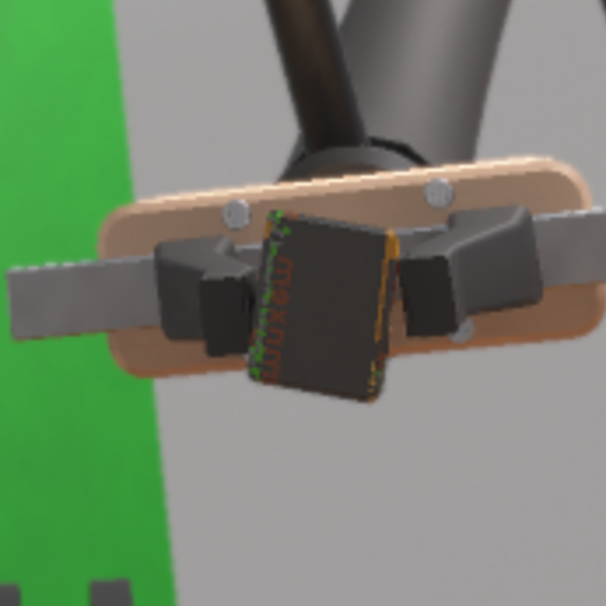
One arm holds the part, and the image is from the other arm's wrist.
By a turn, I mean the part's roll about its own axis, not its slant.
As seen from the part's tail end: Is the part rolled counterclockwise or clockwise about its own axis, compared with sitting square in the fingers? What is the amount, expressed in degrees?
counterclockwise, 15.0 degrees
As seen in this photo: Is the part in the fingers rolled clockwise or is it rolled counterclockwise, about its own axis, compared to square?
clockwise
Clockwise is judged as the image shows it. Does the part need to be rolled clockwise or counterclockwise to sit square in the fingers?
counterclockwise
